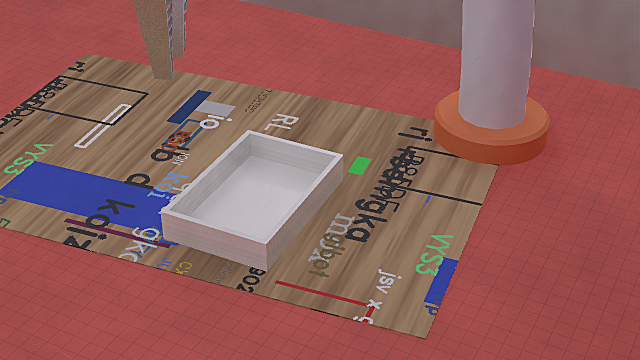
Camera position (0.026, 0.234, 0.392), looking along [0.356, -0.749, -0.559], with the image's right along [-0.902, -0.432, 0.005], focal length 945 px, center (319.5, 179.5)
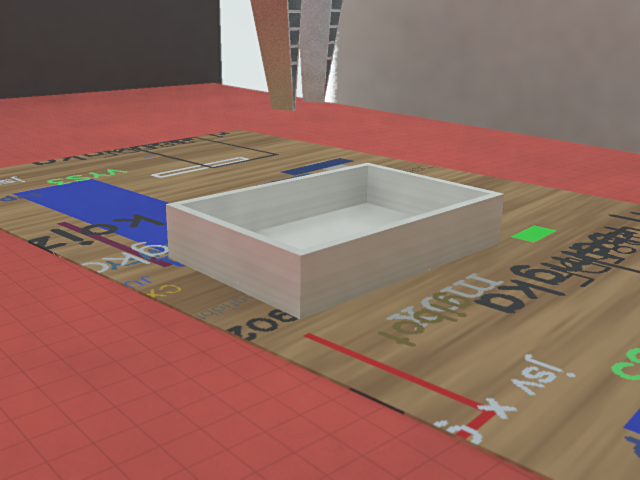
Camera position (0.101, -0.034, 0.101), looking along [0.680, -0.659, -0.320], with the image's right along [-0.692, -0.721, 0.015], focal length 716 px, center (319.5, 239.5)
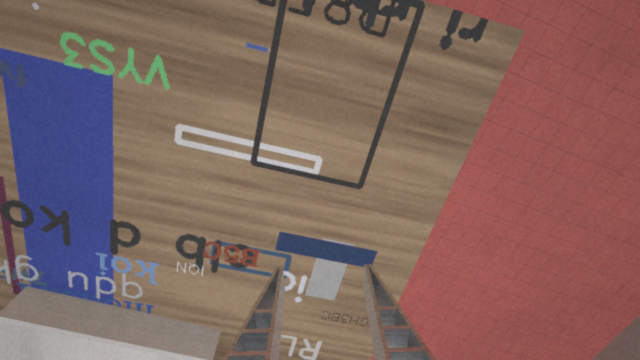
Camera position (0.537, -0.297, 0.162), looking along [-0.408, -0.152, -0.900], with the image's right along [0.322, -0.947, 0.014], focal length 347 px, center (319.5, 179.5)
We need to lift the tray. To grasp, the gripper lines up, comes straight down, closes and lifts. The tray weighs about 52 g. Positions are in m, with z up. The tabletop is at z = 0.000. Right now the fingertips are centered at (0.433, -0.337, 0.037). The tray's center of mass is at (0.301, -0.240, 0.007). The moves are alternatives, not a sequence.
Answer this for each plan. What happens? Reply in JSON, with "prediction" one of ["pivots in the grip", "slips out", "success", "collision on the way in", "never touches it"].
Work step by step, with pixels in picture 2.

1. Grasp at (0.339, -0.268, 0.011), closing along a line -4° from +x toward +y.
Open fingertips: (300, 187) and (349, 203)
Their height above the table: 0.011 m
Way in: clear.
The fingers overlap it by 0.011 m from their tips.
Width at the pads: 0.004 m
Once gripped, the pads press on it head-on.
Weight: about 52 g
Center of mass: (340, 233), 0.046 m horizontally from the middle of where it's gripped
The pads can hold that.
Answer: {"prediction": "success"}

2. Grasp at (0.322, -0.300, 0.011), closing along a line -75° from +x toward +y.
Open fingertips: (378, 199) and (411, 183)
Their height above the table: 0.011 m
Way in: clear.
The fingers overlap it by 0.011 m from their tips.
Width at the pads: 0.007 m
Once gripped, the pads press on it head-on.
Weight: about 52 g
Center of mass: (340, 233), 0.061 m horizontally from the middle of where it's gripped
The pads can hold that.
Answer: {"prediction": "success"}

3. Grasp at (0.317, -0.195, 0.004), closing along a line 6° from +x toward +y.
Open fingertips: (200, 243) and (264, 264)
Their height above the table: 0.004 m
Way in: a finger hits the tray at (212, 199).
Answer: {"prediction": "collision on the way in"}

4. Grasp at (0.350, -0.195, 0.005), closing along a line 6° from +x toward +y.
Open fingertips: (156, 224) and (213, 242)
Their height above the table: 0.005 m
Way in: clear.
The fingers overlap it by 0.017 m from their tips.
Width at the pads: 0.007 m
Once gripped, the pads press on it head-on.
Weight: about 52 g
Center of mass: (340, 233), 0.059 m horizontally from the middle of where it's gripped
The pads can hold that.
Answer: {"prediction": "success"}

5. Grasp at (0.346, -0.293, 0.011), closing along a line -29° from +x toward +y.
Open fingertips: (340, 176) and (361, 194)
Their height above the table: 0.011 m
Way in: clear.
The fingers overlap it by 0.012 m from their tips.
Width at the pads: 0.012 m
Once gripped, the pads press on it about 15° from head-on.
Weight: about 52 g
Center of mass: (340, 233), 0.063 m horizontally from the middle of where it's gripped
The pads can hold that.
Answer: {"prediction": "success"}
